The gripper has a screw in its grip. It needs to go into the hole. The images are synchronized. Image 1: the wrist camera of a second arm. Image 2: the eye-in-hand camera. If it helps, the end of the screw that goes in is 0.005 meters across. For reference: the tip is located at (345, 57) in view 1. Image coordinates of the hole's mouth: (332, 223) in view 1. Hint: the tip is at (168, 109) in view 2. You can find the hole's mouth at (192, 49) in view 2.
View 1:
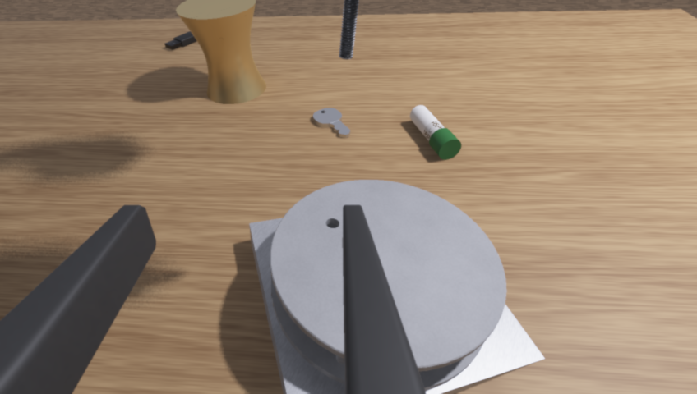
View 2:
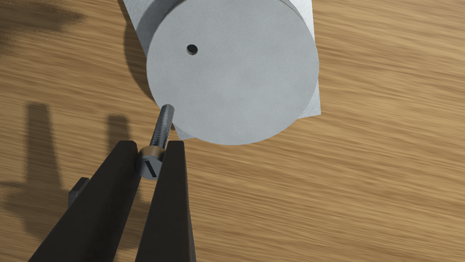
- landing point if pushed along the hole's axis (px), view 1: (329, 210)
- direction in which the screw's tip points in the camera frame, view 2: [0.00, -0.59, 0.81]
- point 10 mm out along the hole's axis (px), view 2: (190, 57)
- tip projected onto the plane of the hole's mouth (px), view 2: (189, 35)
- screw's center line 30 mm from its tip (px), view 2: (151, 165)
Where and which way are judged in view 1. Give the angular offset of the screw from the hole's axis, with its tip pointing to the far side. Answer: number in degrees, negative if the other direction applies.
0
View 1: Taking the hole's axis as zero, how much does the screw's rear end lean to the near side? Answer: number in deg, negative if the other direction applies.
0
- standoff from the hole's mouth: 74.3 mm
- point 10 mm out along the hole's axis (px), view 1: (334, 207)
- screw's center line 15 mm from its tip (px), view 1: (350, 11)
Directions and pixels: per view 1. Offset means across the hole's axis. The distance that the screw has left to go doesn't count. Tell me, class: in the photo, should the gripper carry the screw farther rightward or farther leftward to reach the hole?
It should carry it farther rightward.
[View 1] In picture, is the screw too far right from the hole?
No
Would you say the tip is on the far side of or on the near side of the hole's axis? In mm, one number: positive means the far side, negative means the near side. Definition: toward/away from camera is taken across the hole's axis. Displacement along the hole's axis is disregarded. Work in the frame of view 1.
8.1
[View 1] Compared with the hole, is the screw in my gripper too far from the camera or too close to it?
It's too far from the camera.
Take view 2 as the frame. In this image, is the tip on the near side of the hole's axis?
yes
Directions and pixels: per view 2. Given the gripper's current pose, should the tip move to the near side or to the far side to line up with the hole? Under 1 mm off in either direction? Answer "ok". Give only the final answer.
far side
